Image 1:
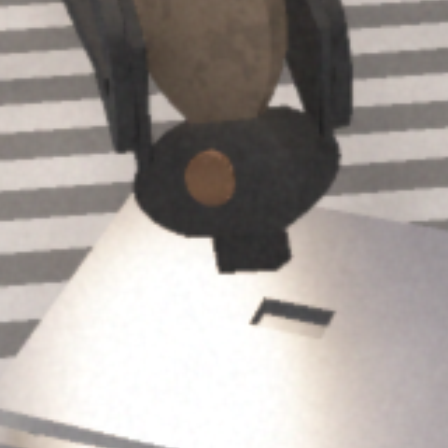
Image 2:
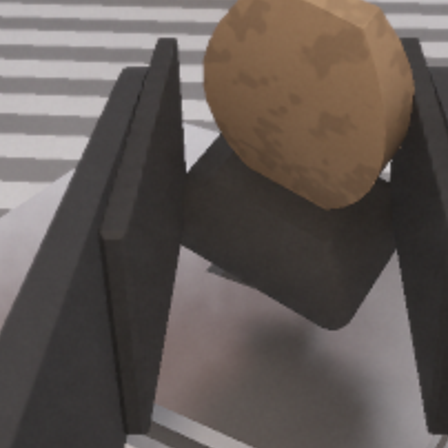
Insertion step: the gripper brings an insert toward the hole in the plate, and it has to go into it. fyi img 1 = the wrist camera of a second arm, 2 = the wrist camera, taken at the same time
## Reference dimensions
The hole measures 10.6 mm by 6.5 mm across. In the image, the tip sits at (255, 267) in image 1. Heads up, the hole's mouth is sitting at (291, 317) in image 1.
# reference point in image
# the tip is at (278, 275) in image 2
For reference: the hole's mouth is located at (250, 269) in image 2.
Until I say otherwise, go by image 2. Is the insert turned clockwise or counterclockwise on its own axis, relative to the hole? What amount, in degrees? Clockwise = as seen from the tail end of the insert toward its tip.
clockwise, 1°
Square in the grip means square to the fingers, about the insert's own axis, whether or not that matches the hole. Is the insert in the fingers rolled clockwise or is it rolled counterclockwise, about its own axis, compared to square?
clockwise
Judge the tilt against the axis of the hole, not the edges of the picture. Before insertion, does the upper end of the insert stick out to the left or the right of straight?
right
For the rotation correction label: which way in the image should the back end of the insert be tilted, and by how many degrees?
Left, 4°
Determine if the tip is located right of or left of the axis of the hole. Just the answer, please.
right
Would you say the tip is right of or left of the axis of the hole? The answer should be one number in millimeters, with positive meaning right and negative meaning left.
3.6
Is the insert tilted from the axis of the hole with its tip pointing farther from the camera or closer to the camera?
farther
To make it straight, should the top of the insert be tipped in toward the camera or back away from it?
It should be tipped 23 degrees back away from the camera.
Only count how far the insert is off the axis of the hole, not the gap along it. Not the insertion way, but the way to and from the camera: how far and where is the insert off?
6.9 mm too close to the camera
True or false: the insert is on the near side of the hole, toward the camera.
True
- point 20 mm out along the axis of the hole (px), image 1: (289, 198)
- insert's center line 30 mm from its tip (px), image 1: (216, 57)
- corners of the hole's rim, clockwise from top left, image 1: (263, 297), (335, 311), (320, 339), (247, 324)
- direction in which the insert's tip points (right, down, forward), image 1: [0.18, 0.96, 0.20]
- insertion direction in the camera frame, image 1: [0.03, 0.83, 0.55]
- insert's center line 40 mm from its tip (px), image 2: (311, 61)
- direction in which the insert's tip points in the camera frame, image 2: [-0.09, 0.59, 0.80]
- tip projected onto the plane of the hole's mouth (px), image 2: (278, 301)
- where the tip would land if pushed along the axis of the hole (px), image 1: (256, 292)
